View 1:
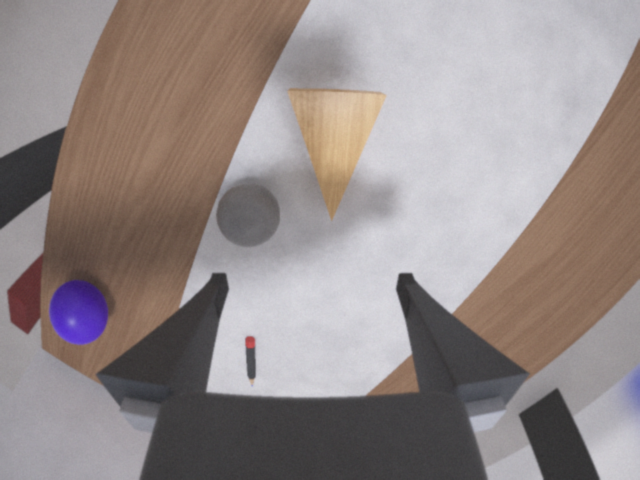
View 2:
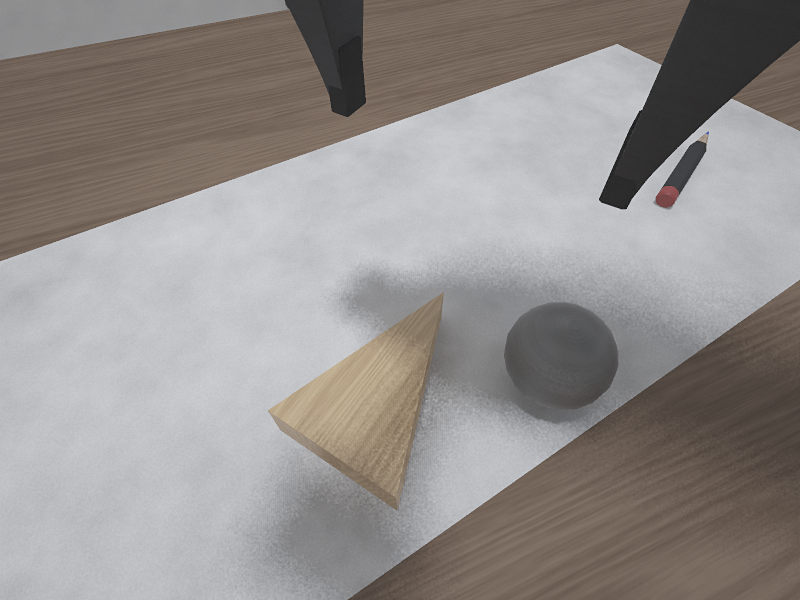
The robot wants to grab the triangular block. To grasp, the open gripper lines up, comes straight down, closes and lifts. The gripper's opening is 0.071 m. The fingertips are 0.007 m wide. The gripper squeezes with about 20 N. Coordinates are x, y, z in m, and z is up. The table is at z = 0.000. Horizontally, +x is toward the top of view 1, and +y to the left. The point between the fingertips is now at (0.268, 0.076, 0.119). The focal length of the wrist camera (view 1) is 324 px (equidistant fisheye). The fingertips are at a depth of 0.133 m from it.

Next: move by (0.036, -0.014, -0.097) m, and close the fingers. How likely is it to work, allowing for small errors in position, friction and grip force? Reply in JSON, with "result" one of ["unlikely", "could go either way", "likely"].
{"result": "could go either way"}
